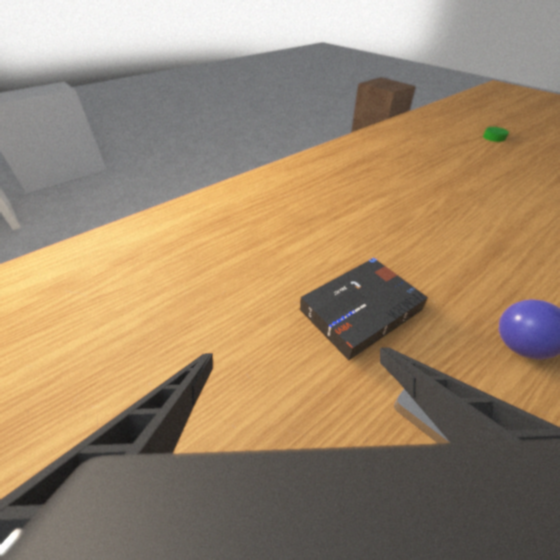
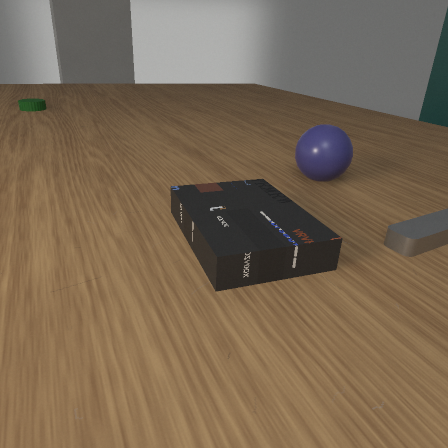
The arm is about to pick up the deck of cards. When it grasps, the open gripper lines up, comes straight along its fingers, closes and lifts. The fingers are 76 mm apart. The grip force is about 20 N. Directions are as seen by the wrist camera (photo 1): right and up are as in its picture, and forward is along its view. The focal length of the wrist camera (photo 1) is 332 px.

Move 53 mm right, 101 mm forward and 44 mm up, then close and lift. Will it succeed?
No.

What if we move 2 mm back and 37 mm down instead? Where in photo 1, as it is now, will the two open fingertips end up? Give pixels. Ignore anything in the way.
(212, 444) and (380, 438)

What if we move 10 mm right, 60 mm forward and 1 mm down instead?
(248, 338) and (367, 334)
